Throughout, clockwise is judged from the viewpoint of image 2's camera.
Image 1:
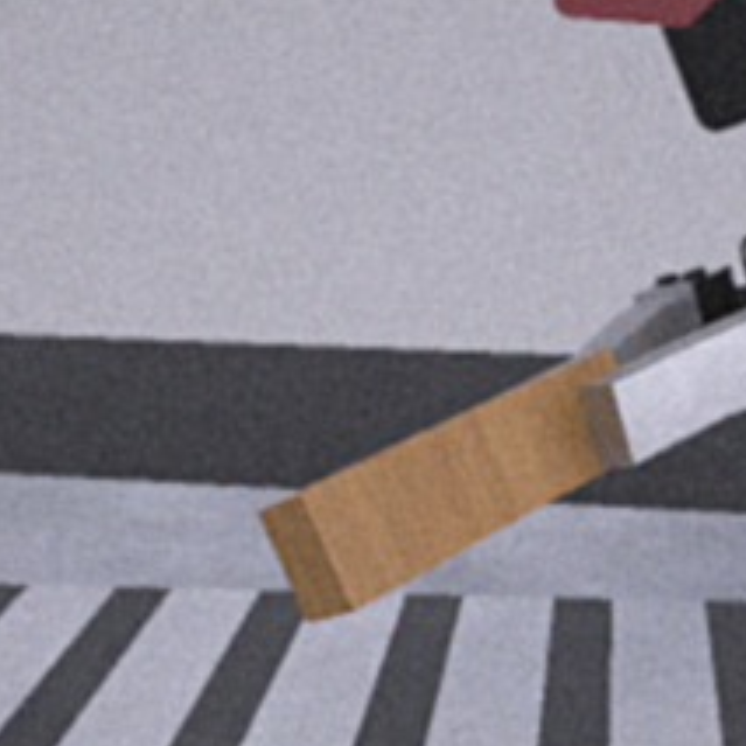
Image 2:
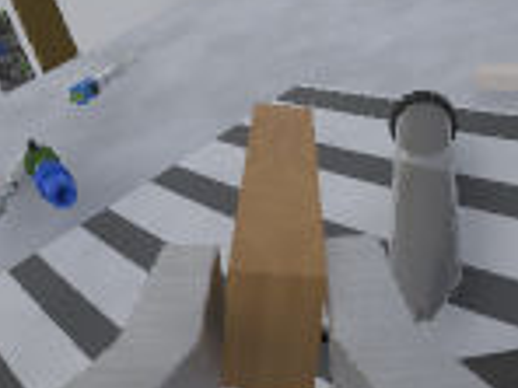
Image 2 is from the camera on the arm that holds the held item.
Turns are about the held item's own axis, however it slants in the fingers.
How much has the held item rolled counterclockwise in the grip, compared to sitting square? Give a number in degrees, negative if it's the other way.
-9
